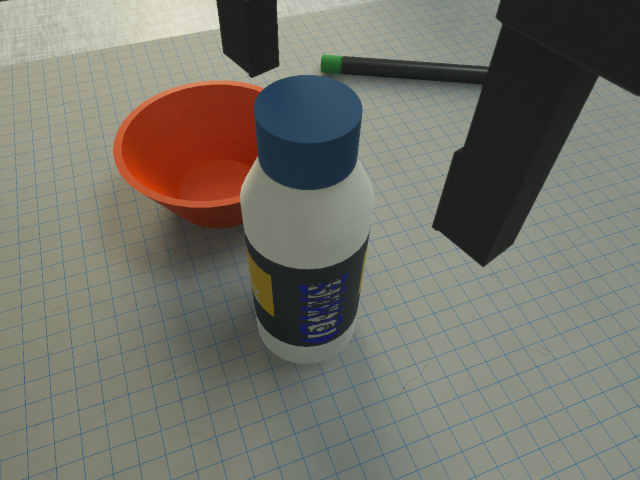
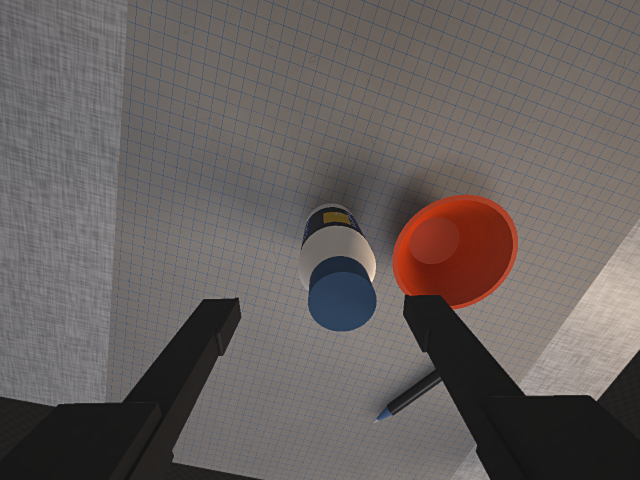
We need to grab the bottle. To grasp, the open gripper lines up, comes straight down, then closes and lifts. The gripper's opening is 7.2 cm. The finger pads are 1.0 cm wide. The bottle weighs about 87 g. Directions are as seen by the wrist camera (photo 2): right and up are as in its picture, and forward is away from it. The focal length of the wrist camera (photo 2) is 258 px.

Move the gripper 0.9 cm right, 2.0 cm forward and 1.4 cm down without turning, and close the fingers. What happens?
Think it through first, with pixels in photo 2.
Open fingertips: (270, 324) and (409, 321)
Their height above the table: 8.7 cm
Way in: clear.
Between the pads: nothing. They close 0.5 cm to the side of it.
Answer: The fingers miss it, and close on air.

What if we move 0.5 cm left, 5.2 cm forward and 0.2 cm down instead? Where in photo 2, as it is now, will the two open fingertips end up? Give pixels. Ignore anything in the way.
(257, 289) and (369, 287)

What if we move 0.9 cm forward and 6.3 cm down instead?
(246, 433) and (397, 431)

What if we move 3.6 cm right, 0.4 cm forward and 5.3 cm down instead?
(322, 421) and (480, 418)

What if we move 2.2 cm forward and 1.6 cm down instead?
(253, 326) and (390, 323)
